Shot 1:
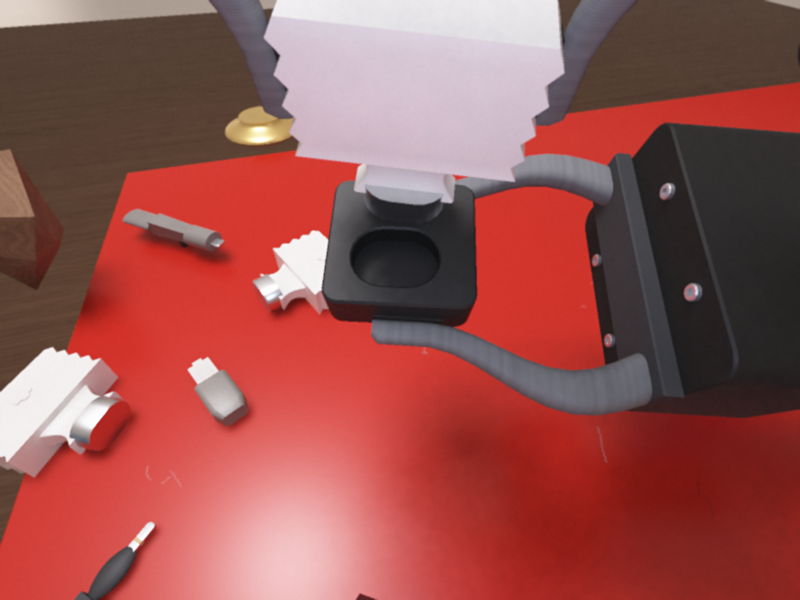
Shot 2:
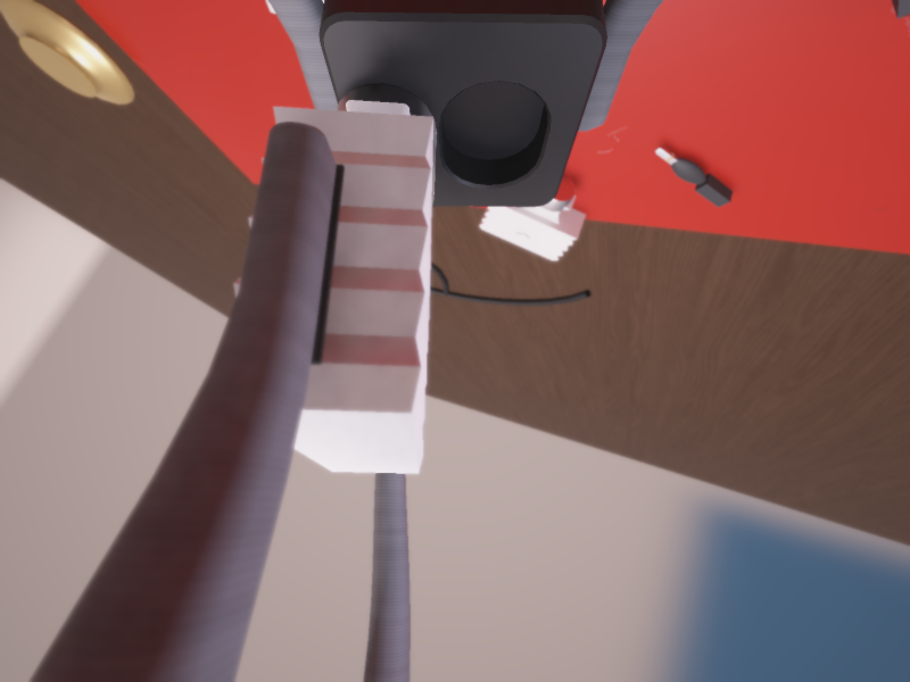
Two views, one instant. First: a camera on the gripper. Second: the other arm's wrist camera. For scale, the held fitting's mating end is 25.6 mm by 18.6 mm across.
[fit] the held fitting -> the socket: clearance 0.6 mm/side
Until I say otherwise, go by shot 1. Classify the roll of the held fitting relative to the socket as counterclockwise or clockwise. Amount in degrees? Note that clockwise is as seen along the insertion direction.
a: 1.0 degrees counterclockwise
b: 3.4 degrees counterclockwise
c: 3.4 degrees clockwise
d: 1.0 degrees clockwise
c
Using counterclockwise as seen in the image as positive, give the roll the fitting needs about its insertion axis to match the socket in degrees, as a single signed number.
3.4
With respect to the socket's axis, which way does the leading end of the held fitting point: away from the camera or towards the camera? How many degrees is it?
0.1 degrees towards
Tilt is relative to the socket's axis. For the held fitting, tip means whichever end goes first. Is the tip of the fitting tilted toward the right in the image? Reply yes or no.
no
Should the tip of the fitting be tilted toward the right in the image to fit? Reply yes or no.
yes
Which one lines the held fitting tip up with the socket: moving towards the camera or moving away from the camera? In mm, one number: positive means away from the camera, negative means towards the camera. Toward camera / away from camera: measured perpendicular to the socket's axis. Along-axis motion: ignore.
-20
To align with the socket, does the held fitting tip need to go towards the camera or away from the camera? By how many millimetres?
20 mm towards
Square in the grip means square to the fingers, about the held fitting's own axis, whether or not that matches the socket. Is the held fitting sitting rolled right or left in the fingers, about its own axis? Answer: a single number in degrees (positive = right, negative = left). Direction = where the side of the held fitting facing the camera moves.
-4.3
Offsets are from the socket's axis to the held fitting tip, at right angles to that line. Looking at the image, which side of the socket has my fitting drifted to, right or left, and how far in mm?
Right, 3 mm
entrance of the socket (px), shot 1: [395, 256]
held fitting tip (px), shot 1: [403, 199]
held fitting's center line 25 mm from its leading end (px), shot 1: [408, 140]
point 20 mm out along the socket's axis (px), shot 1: [394, 217]
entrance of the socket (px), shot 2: [493, 142]
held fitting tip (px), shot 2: [387, 139]
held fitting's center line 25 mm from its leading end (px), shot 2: [377, 250]
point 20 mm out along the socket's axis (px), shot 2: [494, 231]
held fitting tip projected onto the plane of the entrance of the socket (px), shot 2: [388, 135]
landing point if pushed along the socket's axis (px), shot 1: [403, 201]
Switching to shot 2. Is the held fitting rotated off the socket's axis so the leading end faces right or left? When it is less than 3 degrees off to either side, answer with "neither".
neither
